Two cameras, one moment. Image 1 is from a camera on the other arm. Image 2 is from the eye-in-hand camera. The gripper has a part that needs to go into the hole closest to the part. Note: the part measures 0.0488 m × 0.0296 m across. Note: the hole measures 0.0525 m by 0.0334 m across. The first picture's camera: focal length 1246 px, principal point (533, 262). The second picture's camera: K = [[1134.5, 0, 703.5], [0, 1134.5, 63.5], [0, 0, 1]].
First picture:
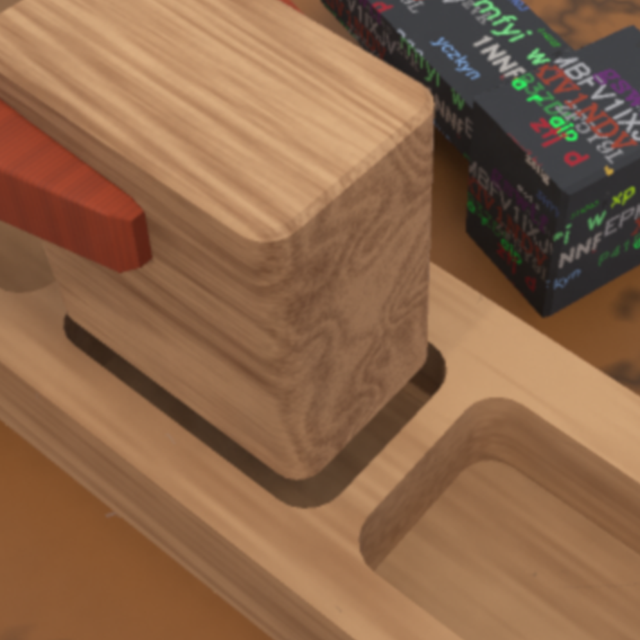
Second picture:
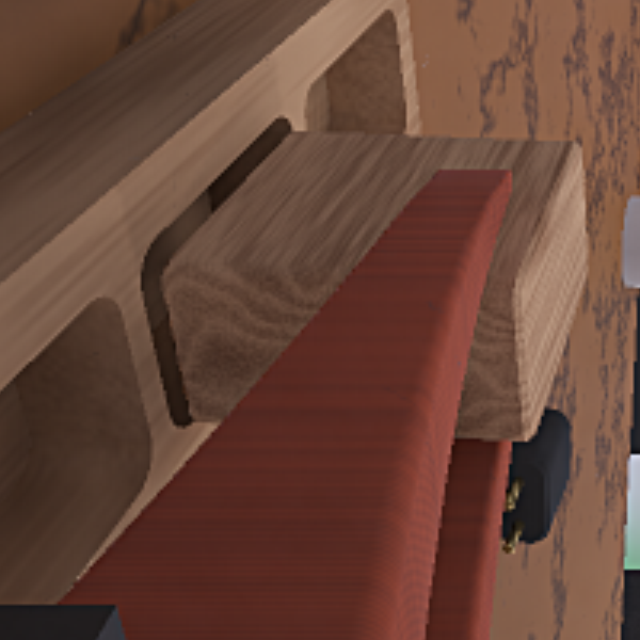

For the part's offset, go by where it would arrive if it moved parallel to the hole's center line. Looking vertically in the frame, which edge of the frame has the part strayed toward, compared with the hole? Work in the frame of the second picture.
The bottom edge
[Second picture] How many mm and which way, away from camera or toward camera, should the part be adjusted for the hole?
1.1 mm away from the camera.
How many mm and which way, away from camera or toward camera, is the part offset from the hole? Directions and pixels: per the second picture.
1.1 mm toward the camera.
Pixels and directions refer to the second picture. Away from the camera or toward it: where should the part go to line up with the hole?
Away from it
